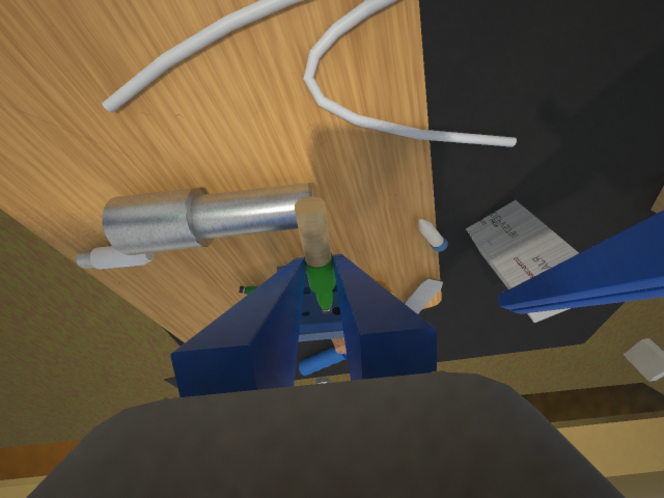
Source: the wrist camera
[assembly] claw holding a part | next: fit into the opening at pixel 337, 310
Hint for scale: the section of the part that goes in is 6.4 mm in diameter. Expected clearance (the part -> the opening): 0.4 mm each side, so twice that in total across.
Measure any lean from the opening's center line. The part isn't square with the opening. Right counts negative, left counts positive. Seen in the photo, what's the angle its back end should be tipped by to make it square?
-2°
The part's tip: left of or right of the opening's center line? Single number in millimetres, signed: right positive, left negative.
-7.3
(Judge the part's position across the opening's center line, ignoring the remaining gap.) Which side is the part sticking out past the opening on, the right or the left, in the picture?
left
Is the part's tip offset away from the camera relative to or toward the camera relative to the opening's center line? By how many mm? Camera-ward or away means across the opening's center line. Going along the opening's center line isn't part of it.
7.4 mm toward
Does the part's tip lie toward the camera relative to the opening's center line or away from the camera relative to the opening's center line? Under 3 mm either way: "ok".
toward
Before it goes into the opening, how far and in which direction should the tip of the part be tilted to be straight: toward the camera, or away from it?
3° toward the camera
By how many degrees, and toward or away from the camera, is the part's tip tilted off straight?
3 degrees, away from the camera.
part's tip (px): (327, 310)
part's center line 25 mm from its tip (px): (323, 287)
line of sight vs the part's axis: 34 degrees
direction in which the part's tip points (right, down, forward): [0.08, 0.72, 0.68]
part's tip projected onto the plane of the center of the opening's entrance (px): (328, 320)
